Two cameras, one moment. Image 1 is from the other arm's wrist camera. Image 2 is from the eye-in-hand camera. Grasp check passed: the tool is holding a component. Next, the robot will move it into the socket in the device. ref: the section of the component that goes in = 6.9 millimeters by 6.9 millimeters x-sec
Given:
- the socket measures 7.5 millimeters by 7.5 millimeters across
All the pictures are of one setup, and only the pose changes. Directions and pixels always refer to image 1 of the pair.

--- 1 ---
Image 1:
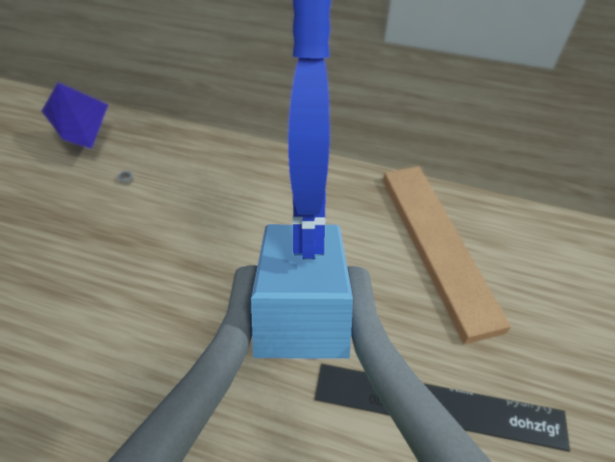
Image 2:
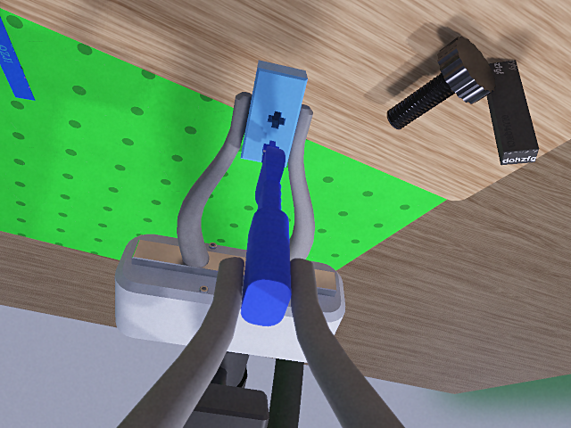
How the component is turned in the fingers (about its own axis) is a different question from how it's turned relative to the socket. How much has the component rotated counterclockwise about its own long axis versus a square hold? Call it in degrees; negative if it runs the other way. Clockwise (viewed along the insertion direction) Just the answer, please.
-12.8
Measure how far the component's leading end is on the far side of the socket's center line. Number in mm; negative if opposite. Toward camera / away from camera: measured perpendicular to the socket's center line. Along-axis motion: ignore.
-11.0
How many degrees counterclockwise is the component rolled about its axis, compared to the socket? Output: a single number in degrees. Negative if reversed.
-2.4
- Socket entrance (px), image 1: (308, 252)
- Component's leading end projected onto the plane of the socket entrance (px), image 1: (308, 272)
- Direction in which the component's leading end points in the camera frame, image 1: [-0.01, 0.91, 0.42]

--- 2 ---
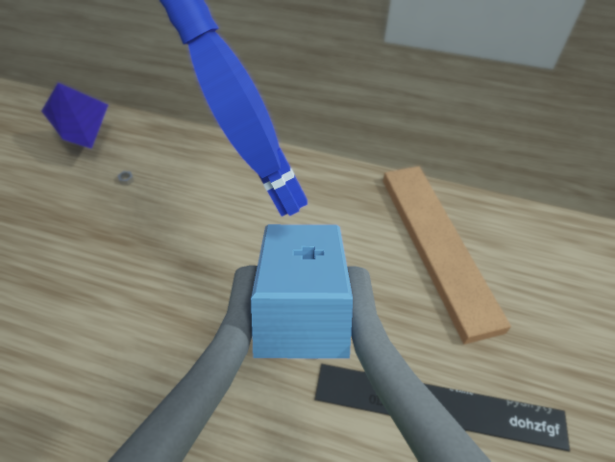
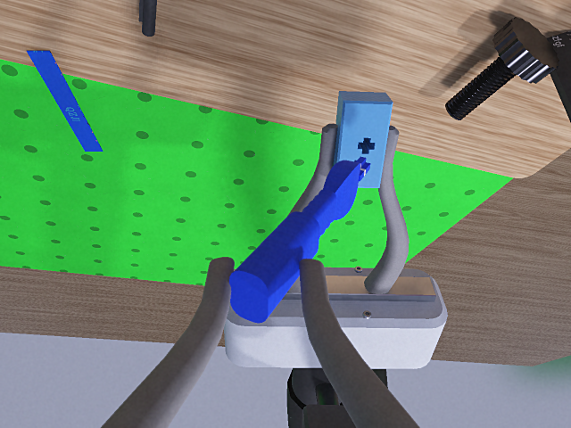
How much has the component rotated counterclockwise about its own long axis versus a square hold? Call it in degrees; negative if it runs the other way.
0.1
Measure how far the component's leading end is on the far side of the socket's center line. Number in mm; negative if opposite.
-3.4
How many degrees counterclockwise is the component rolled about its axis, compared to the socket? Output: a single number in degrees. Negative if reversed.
0.0
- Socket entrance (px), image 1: (308, 252)
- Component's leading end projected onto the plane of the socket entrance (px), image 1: (294, 258)
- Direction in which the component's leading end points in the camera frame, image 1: [0.45, 0.83, 0.35]
